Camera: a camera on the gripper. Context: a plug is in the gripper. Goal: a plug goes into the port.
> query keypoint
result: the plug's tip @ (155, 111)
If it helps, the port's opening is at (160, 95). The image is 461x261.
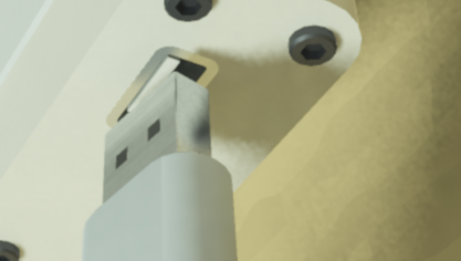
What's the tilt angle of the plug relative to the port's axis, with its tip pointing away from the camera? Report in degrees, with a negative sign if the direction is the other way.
+3
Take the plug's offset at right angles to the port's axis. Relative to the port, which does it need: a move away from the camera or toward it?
away
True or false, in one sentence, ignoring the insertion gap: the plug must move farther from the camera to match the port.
True, it must move farther from the camera.
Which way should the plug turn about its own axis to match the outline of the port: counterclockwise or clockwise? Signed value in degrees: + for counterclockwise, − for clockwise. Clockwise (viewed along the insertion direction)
+11
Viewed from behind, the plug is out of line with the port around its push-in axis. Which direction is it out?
Clockwise
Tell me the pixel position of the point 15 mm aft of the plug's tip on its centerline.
(156, 228)
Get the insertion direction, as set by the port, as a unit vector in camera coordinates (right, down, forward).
[0.05, -0.70, 0.71]
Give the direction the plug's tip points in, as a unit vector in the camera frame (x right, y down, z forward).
[0.06, -0.66, 0.75]
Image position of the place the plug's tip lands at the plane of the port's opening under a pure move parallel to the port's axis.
(155, 80)
